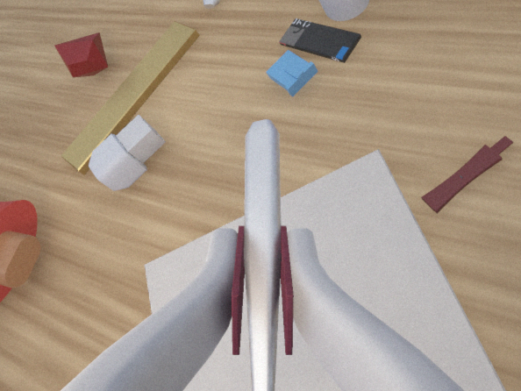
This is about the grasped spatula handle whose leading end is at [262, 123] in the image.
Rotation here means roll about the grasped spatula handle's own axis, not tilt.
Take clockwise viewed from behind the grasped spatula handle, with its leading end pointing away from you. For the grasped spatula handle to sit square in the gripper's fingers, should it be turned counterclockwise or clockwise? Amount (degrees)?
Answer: Clockwise, 24 degrees
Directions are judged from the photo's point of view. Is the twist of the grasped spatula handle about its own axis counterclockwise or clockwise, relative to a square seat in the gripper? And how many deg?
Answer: Counterclockwise, 24 degrees
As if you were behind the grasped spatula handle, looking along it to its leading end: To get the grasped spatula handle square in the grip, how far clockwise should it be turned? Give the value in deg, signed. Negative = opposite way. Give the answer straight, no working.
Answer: 24
